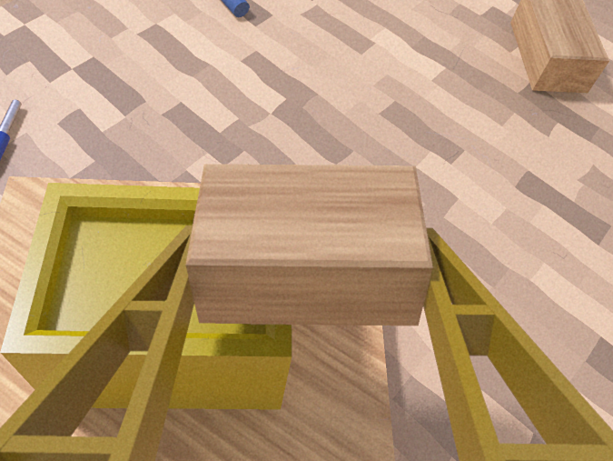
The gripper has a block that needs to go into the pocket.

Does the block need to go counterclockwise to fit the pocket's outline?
Yes

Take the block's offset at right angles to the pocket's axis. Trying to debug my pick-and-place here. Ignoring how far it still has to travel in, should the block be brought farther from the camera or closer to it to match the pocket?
Farther

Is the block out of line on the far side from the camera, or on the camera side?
On the camera side, 11 mm.

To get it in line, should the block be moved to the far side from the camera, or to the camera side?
To the far side from the camera, 11 mm.

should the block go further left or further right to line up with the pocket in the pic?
further left

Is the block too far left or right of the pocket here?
right

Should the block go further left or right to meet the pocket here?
left

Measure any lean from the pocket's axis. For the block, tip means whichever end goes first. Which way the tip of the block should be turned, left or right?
It should be turned to the left.

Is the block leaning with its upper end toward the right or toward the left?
Its upper end is leaning toward the left.

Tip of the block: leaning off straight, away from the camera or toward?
Toward

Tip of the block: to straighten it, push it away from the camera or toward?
Away
